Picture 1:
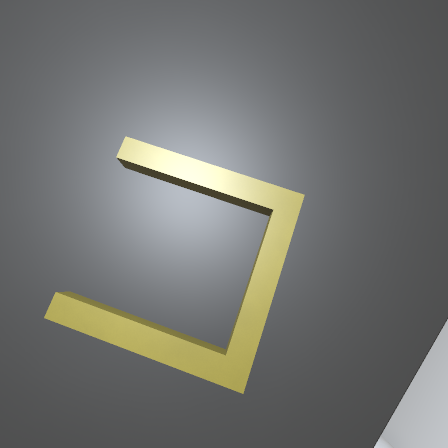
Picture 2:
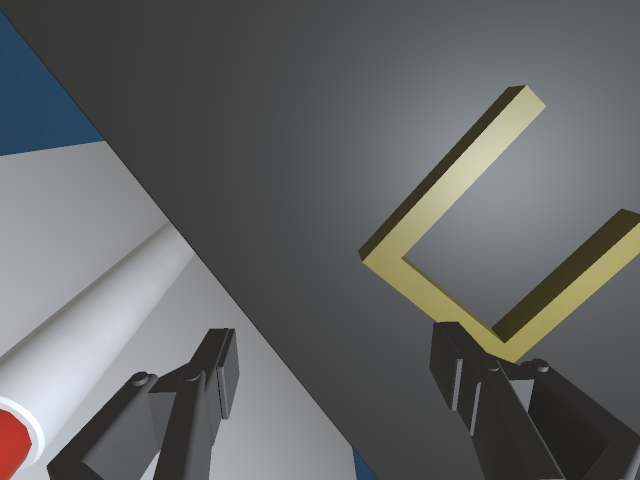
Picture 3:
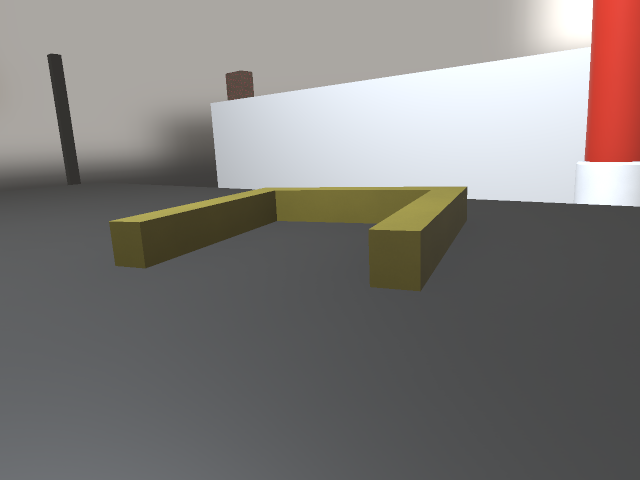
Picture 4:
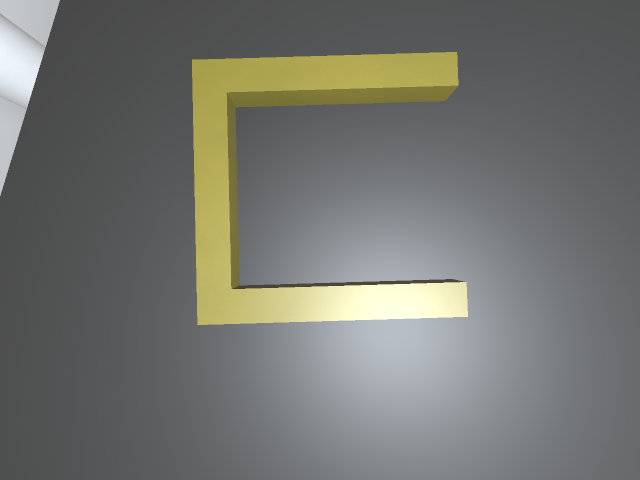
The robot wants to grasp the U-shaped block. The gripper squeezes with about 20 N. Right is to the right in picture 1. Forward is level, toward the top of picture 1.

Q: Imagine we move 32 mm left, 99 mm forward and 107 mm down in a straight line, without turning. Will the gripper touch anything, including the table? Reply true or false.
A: false
